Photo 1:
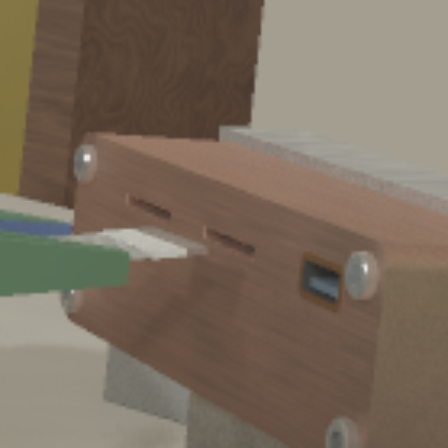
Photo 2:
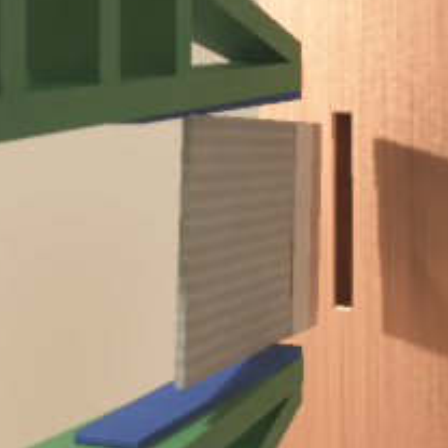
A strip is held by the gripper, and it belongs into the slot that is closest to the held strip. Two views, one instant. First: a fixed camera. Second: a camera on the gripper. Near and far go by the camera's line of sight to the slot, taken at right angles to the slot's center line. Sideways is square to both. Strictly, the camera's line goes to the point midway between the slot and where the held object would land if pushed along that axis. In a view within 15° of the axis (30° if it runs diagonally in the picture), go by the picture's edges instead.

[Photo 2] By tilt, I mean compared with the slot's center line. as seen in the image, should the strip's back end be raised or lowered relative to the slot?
it should be lowered.
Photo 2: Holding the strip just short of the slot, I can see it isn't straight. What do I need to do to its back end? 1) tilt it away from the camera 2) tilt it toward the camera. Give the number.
1
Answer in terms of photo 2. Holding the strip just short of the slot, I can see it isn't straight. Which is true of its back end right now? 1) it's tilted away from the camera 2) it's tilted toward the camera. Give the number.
2
